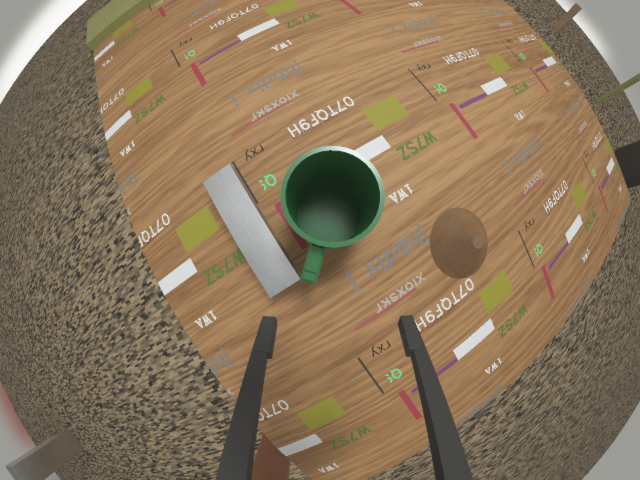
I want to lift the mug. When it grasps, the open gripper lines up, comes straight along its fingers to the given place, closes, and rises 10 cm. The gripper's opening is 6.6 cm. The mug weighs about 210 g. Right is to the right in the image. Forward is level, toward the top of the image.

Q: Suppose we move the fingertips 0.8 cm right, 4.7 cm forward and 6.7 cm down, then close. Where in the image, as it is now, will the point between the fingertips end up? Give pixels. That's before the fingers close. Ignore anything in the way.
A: (342, 239)

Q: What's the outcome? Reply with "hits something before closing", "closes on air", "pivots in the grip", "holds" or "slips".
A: holds

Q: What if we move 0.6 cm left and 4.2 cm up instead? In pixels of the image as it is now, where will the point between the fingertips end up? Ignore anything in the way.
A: (330, 351)

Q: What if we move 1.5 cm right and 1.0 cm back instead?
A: (366, 337)

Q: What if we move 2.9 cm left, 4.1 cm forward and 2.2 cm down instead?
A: (288, 245)

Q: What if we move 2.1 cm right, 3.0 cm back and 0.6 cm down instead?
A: (372, 366)

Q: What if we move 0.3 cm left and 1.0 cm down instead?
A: (331, 317)

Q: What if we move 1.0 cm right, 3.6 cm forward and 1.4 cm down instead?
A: (355, 254)

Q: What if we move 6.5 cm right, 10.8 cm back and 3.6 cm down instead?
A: (411, 427)

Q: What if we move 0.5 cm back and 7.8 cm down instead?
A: (332, 303)
